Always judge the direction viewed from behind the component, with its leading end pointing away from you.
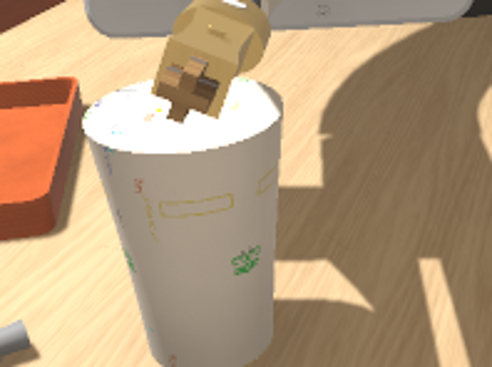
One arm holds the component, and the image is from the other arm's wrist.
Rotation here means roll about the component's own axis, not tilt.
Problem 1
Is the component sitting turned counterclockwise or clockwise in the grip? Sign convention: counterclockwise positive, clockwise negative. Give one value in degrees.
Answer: +25
